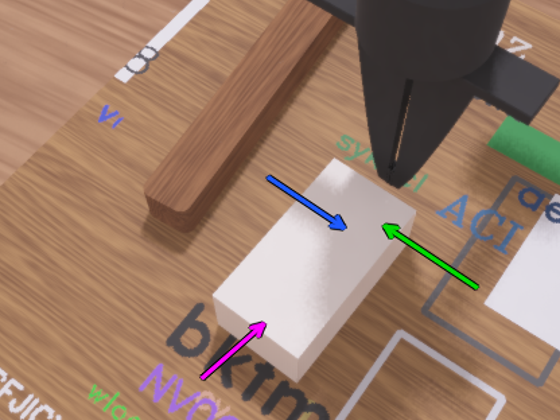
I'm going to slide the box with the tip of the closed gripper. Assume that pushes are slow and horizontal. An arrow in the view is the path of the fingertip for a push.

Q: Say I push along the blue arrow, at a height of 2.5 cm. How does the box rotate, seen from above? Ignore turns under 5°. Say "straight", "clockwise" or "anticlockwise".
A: clockwise
